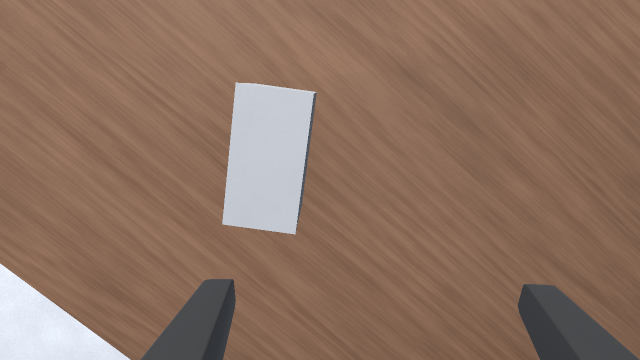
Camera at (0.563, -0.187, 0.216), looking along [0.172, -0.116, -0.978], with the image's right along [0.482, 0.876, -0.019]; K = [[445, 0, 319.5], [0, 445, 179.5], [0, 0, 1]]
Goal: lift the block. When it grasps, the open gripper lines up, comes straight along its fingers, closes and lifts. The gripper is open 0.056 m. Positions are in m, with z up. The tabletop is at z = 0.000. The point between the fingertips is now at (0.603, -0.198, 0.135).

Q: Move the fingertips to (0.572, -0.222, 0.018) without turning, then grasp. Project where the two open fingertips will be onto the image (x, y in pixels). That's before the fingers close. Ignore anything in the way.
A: (206, 140) and (331, 141)

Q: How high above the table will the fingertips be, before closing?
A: 0.018 m

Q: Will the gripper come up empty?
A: No

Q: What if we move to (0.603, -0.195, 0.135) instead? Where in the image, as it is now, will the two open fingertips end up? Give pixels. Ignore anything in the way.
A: (249, 282) and (536, 287)

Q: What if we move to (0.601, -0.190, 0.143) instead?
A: (258, 282) and (575, 287)

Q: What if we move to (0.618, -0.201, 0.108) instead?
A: (277, 295) and (490, 299)

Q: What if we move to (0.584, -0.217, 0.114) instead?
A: (145, 222) and (376, 225)

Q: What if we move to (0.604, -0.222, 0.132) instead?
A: (142, 341) and (408, 346)

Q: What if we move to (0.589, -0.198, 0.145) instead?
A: (176, 250) and (509, 255)

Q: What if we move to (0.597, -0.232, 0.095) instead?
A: (154, 263) and (346, 266)
